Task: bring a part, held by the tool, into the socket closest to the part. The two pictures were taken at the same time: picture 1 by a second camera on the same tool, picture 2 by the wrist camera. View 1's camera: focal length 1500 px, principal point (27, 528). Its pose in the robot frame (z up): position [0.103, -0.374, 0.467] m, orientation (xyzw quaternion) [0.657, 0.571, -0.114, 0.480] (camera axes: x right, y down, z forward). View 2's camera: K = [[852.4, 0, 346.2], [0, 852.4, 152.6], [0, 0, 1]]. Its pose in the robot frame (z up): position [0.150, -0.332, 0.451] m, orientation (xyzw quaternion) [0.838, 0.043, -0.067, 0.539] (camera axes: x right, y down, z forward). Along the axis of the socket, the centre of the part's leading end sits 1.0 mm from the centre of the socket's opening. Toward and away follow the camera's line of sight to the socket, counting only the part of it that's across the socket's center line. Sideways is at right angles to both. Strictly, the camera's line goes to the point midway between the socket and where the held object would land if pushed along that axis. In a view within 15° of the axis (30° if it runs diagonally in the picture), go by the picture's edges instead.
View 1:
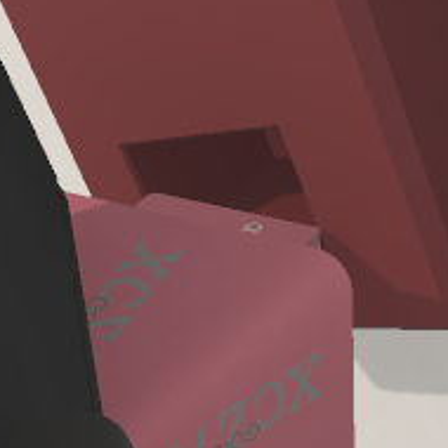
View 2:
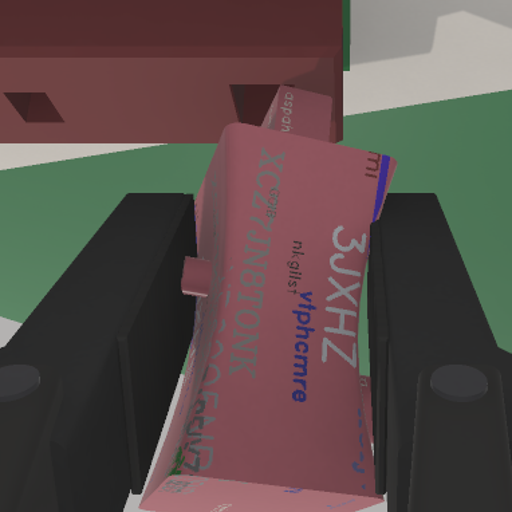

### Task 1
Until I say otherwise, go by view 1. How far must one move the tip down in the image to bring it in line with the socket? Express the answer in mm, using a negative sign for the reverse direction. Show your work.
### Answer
Tip at (239, 258), socket at (219, 196)
Gap along the axis ≈ 1.0 mm
Pushed straight in, it lands at (247, 250)
Its miss has a component of 58.8 px down in the image
Scale that way ≈ 14.72 px/mm
Offset = 58.8 / 14.72 = 4.0 mm
So: -4.0

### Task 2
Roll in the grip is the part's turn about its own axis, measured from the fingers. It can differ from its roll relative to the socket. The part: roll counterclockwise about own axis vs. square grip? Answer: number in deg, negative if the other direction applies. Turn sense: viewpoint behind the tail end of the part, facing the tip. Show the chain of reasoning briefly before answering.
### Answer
Across its tip, its midline runs from (163, 240) to (321, 277)
Square in the fingers, that would run from (169, 265) to (315, 250)
So it's rolled about 18° clockwise
So: -18

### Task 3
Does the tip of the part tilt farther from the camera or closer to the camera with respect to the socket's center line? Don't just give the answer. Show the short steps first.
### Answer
Tip at (239, 258)
10 mm back along its center line: (159, 334)
If it were straight, that would be at (151, 342)
The difference has a component of 10.5 px closer to the camera
At about 8.89 px/mm, that's 10.5 / 8.89 = 1.2 mm
Its tail end leans asin(1.2 / 10) = 7° that way, so its tip points farther from the camera
So: farther

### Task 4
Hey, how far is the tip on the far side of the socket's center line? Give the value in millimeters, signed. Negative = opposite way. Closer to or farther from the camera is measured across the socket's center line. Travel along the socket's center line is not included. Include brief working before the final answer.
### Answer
View 1: tip at (239, 258), socket at (219, 196)
View 2: tip at (294, 112), socket at (266, 108)
Let g be the gap along the axis, d the offset away from view 1's camera, and s the offset downward in view 1
s ≈ 4.0 mm
In view 1 it looks 1.7 mm out along the axis: 0.76 g + 0.64 d - 0.02 s = 1.7
In view 2 it looks 4.2 mm across the axis (right is positive): 0.57 d + 0.82 s = 4.2
Solving: g = 1.0 mm, d = 1.6 mm
So: 1.6

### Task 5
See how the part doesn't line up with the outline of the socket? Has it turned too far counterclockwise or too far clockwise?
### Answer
clockwise

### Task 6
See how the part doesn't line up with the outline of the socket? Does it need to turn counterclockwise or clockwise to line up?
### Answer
counterclockwise
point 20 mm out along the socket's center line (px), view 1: (30, 369)
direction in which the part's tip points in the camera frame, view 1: [0.60, -0.59, 0.55]
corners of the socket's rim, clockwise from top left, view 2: (231, 85), (292, 85), (297, 128), (242, 128)
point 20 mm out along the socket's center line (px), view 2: (260, 235)
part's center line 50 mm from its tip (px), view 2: (255, 463)
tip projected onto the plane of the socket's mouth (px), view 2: (294, 106)
